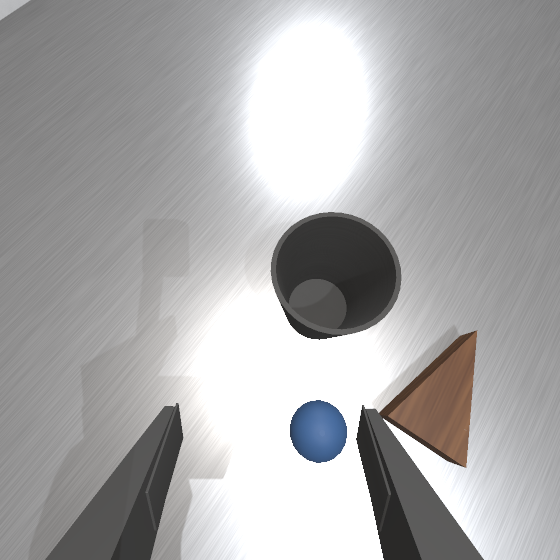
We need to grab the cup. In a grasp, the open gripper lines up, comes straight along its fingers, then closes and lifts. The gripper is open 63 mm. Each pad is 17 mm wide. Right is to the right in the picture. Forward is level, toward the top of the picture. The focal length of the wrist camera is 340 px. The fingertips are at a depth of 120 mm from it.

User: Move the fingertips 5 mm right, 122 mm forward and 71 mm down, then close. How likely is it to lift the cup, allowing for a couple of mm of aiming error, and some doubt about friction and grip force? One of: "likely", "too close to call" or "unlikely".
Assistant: unlikely

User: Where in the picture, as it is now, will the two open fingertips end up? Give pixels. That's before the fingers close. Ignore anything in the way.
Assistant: (232, 216) and (326, 218)

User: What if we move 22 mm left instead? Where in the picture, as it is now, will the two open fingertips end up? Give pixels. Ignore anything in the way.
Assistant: (116, 420) and (295, 422)

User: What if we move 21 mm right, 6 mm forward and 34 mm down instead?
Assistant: (247, 401) and (385, 402)

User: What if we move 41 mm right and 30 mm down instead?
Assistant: (293, 416) and (435, 417)
